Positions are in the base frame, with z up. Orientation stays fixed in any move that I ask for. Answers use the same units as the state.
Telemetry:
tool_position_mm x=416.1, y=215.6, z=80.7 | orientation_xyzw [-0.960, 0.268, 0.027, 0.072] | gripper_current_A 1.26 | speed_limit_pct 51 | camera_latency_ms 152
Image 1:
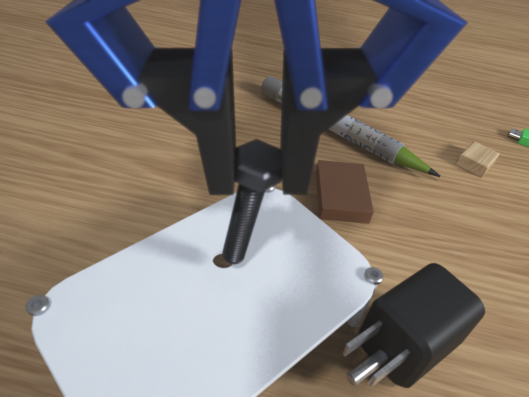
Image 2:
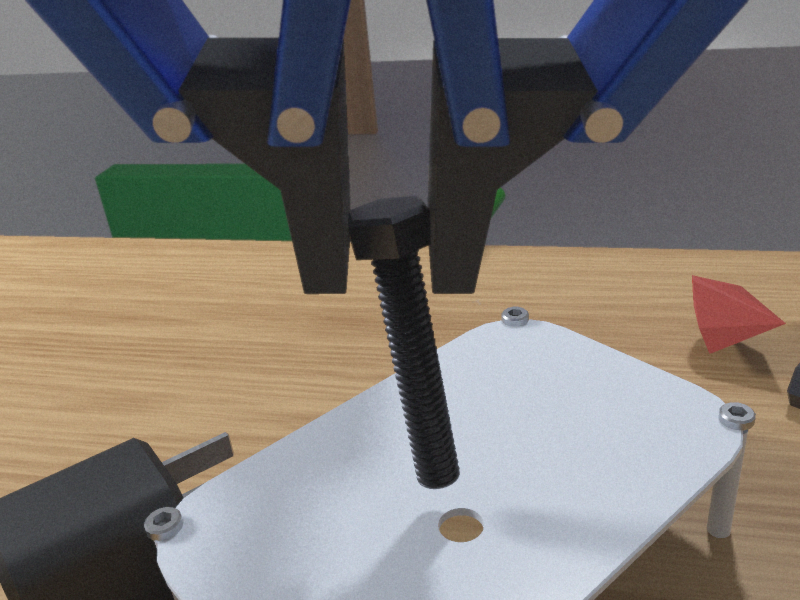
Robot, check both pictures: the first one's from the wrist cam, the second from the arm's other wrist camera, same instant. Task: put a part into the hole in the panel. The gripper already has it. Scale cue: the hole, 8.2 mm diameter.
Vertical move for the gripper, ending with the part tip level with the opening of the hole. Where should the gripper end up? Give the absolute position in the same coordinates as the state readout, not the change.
x=416.1, y=215.6, z=72.9
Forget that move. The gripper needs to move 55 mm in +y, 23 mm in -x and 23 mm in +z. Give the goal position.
x=393.1, y=270.6, z=103.7
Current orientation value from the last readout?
[-0.960, 0.268, 0.027, 0.072]
